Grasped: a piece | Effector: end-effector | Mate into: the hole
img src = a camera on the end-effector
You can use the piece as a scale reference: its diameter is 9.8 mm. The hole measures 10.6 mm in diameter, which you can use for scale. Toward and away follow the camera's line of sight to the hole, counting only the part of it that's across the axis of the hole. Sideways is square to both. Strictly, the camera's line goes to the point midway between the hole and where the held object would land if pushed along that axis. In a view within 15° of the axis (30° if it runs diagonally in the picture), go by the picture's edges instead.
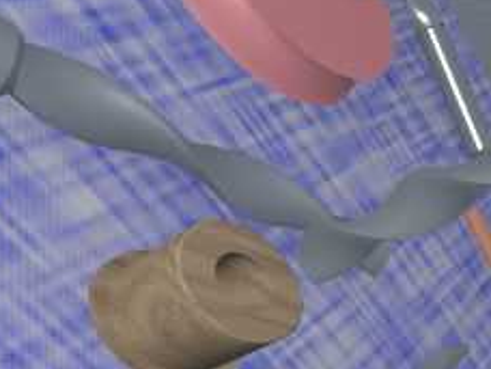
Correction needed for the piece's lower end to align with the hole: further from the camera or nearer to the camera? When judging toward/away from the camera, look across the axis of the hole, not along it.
nearer

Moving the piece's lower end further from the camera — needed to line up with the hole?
no

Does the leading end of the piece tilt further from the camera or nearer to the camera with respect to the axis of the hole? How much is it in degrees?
0 deg

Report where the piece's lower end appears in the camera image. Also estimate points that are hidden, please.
(309, 258)

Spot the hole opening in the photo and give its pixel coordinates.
(245, 281)

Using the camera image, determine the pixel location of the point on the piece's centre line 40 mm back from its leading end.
(471, 177)

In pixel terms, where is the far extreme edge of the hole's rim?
(266, 271)

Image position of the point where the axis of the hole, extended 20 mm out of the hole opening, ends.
(319, 244)

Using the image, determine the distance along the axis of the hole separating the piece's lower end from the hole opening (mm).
7.0 mm

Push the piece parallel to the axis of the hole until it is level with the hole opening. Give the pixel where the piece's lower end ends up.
(286, 270)
